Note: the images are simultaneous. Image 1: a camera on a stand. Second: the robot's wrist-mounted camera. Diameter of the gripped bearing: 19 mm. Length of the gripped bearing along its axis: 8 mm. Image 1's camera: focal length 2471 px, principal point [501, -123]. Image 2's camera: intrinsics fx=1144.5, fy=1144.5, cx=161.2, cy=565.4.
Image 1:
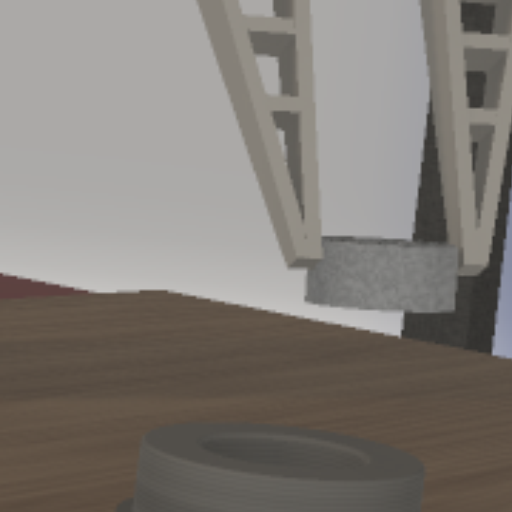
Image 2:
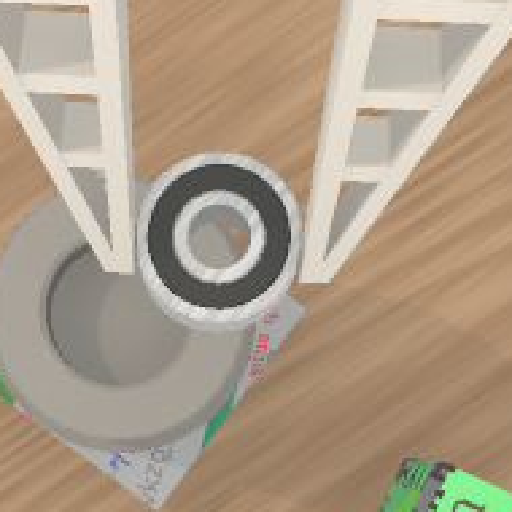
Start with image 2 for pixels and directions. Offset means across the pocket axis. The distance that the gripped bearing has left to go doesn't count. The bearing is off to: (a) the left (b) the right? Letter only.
b

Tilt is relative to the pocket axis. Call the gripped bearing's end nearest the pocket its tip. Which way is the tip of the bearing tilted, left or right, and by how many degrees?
Right, 2 degrees

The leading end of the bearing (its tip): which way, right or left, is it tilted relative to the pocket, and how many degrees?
Right, 2°

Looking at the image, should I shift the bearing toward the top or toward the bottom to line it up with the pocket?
Shift it toward the bottom of the image.

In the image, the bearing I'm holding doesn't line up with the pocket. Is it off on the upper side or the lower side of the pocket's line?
upper

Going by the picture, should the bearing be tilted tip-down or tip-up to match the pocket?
tip-up

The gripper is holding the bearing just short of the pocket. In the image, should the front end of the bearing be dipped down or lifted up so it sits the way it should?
up

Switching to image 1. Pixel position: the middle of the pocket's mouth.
[284, 450]

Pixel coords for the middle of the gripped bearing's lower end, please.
[379, 305]

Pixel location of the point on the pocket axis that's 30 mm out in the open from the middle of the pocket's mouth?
[314, 203]

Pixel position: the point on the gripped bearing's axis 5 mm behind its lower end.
[382, 265]

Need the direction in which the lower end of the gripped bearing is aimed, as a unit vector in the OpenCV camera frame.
[-0.06, 0.99, -0.11]

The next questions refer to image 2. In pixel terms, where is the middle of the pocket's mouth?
[118, 310]

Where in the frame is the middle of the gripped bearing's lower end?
[217, 252]

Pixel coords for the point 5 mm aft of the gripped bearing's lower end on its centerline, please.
[218, 242]

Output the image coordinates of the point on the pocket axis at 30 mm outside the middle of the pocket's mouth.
[106, 284]

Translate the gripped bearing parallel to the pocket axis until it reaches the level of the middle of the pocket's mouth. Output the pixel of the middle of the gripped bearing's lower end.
[212, 271]

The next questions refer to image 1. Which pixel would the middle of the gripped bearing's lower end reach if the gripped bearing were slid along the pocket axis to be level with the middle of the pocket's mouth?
[363, 444]
